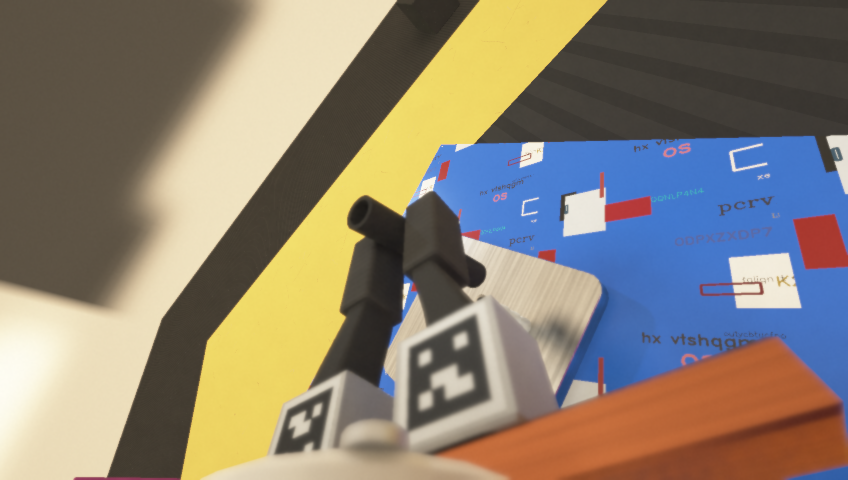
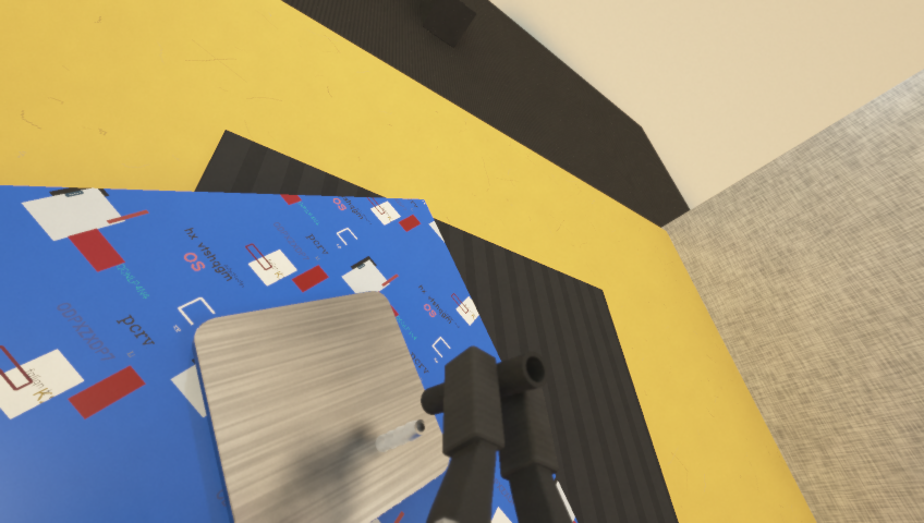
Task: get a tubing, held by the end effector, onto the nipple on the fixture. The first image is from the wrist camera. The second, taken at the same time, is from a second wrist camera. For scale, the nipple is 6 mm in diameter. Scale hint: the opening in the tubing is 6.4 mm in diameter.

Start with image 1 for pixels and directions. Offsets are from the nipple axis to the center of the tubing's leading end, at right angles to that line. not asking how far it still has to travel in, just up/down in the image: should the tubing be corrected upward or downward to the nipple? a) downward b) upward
a
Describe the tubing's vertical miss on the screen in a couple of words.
Too far up
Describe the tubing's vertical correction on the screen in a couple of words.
Move it down
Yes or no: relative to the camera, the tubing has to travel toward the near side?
Yes
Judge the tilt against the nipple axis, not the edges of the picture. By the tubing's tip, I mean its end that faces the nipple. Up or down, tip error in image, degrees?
Up 2.7°
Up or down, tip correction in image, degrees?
Down 2.7°
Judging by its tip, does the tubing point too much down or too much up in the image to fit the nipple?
up
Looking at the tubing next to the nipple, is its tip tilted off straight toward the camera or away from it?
Its tip is tilted off away from the camera.
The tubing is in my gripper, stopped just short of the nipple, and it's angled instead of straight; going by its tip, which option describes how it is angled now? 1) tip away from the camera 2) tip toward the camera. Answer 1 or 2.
1
